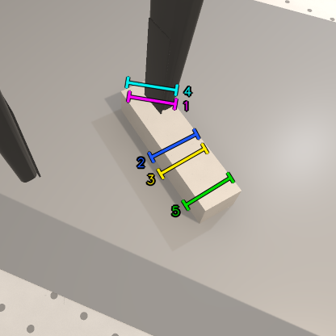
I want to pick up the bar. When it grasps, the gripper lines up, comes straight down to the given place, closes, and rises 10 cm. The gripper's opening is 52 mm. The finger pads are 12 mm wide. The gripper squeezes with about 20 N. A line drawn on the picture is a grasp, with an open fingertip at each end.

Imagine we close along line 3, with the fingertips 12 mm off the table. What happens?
It's held firmly, and lifts cleanly.
